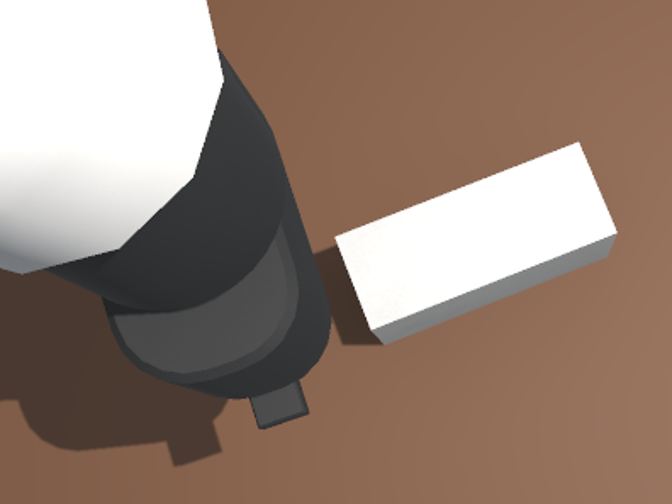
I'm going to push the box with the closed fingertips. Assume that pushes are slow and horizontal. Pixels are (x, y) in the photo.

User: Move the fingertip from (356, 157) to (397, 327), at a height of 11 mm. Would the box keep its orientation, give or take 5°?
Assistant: No
